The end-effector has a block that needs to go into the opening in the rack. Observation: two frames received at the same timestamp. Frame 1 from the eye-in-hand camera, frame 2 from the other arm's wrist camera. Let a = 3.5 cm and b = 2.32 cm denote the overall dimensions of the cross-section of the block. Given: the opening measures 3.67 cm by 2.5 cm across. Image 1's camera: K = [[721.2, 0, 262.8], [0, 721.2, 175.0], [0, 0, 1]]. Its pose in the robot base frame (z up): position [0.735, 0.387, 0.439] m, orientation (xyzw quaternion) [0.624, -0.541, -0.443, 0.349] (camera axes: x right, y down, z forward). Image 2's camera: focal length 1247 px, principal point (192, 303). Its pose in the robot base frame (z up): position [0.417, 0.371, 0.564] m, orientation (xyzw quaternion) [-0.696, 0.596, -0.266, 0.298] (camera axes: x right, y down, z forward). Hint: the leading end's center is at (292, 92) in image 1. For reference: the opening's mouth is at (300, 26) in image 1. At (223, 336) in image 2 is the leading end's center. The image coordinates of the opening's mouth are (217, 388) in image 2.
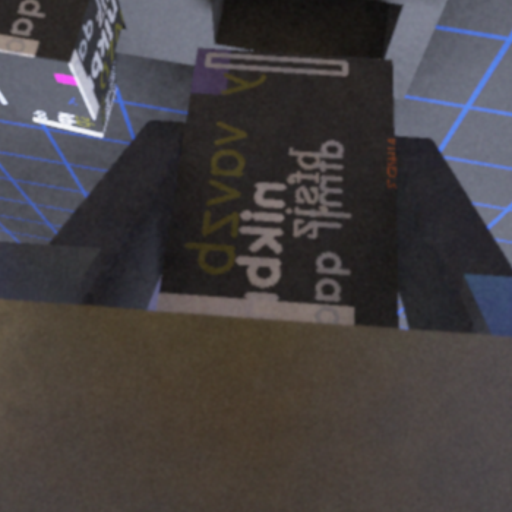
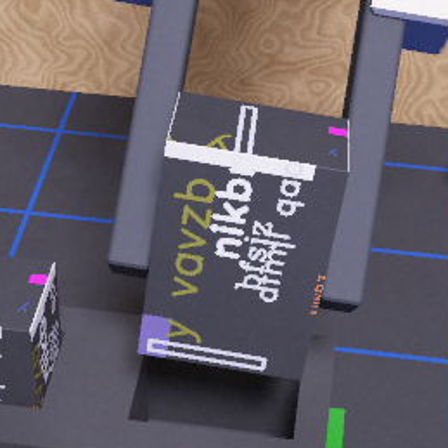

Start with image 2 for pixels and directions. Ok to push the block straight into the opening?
No. Tilt the block's back end 6° left and 9° toward the camera, pivoting on its leading end. Roll it 2° clockwise, as seen from its back end. Move the block 0.8 mm left and 0.9 mm toward the camera. Then push it straight in.
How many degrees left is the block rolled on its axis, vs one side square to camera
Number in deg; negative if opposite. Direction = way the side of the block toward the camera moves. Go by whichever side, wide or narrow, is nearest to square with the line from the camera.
-1
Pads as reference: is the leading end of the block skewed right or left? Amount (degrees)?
0°
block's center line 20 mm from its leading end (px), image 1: (286, 181)
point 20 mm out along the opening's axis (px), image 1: (284, 113)
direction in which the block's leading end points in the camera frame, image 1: [0.07, -0.86, 0.51]
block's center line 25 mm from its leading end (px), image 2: (241, 239)
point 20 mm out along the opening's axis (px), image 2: (220, 324)
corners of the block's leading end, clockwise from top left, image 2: (151, 293), (303, 319), (300, 381), (137, 354)
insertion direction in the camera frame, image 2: [-0.01, 0.73, 0.68]
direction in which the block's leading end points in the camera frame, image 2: [-0.13, 0.82, 0.56]
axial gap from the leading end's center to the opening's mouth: 15.7 mm
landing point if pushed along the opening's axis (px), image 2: (221, 385)
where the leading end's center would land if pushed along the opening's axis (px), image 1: (304, 24)
